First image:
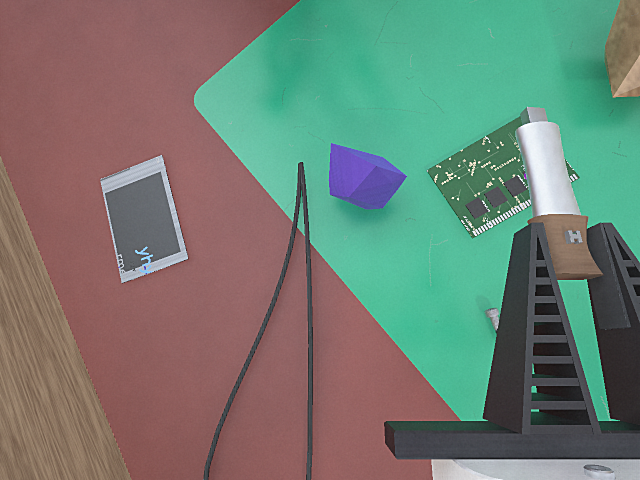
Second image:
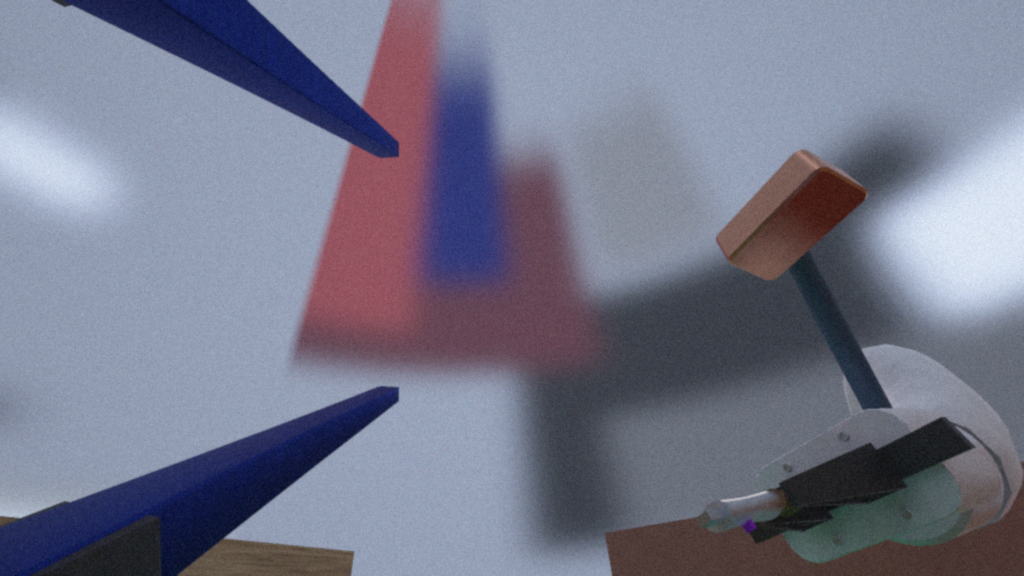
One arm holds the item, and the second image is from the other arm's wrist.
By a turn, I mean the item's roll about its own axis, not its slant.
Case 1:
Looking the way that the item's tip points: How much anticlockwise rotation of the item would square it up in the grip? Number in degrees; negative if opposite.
6
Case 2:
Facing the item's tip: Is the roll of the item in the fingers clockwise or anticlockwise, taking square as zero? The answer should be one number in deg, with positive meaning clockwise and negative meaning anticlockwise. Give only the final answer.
-6
